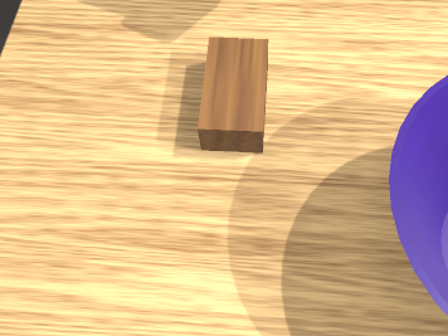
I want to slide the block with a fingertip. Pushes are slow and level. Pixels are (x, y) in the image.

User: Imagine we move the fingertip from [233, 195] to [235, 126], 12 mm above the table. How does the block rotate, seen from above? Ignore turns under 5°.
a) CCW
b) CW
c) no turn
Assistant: c
